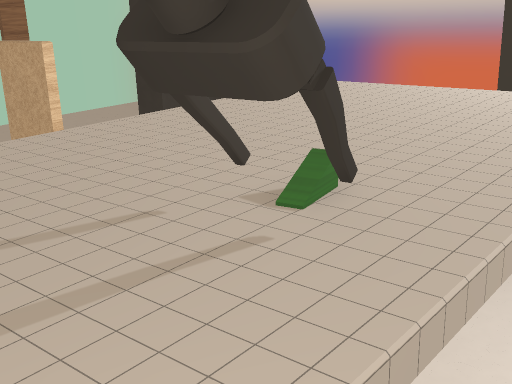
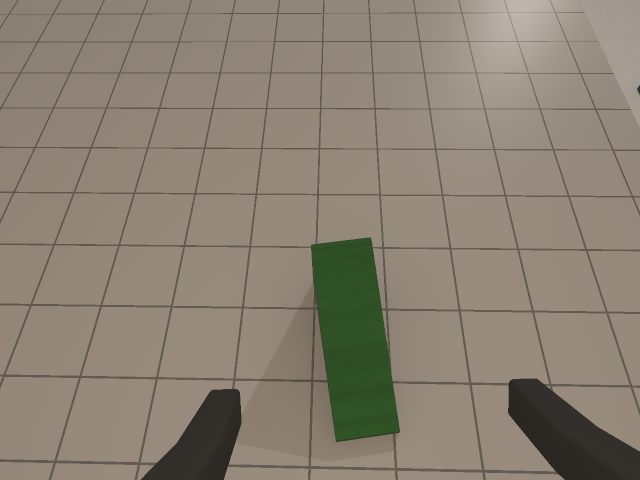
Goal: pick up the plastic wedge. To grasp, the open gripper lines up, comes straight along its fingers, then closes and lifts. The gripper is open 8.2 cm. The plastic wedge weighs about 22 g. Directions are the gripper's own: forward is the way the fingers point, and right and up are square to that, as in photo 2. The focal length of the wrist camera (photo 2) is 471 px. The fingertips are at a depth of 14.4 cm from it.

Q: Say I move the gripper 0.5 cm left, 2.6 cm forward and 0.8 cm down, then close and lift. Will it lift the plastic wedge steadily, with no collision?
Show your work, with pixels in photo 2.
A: Open fingertips: (240, 393) and (465, 385)
Their height above the table: 0.5 cm
Way in: clear.
The fingers overlap it by 0.7 cm from their tips.
Width at the pads: 2.2 cm
Once gripped, the pads press on it head-on.
Weight: about 22 g
Center of mass: (349, 319)
The pads can hold that.
Answer: Yes.

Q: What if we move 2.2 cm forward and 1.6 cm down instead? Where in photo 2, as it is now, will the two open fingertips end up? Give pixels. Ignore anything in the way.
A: (253, 420) and (482, 412)

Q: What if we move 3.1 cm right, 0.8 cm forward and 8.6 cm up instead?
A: (331, 119) and (605, 110)

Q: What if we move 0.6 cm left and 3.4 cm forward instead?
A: (239, 364) and (456, 356)
